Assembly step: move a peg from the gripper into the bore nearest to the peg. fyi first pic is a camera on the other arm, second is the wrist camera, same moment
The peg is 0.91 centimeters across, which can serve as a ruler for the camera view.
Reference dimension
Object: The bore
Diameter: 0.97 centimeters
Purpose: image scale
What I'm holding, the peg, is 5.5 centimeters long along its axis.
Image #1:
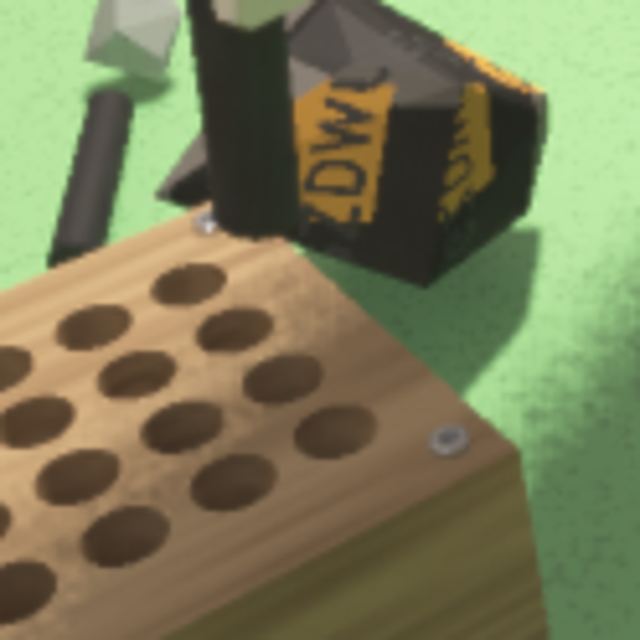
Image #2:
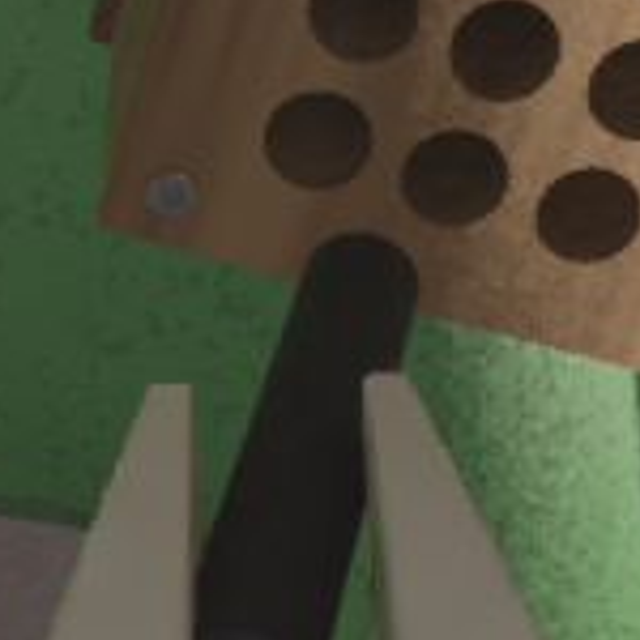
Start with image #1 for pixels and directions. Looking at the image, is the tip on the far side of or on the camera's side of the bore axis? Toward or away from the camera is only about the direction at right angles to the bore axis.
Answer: far side
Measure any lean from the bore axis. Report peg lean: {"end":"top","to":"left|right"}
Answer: {"end":"top","to":"right"}
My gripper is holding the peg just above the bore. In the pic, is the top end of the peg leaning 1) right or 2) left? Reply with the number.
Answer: 1
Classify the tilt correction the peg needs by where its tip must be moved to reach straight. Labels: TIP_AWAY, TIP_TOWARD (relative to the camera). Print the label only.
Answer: TIP_TOWARD
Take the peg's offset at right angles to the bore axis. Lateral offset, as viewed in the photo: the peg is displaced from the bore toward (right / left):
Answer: Left
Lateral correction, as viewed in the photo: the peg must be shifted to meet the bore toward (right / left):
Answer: Right
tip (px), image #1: (259, 216)
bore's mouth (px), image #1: (336, 431)
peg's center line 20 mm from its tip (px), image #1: (241, 61)
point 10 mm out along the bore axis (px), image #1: (319, 360)
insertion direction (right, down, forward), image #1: [0.09, 0.82, 0.57]
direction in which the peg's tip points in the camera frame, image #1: [-0.05, 0.73, 0.68]
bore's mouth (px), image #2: (318, 141)
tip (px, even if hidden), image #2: (362, 280)
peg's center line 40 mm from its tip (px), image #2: (276, 563)
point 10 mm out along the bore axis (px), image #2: (322, 191)
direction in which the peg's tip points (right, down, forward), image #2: [0.19, -0.48, 0.86]
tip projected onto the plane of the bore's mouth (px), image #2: (344, 123)
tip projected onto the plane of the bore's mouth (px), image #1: (311, 432)
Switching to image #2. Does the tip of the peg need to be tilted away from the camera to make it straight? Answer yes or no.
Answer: no
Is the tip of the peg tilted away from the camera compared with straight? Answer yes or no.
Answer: yes
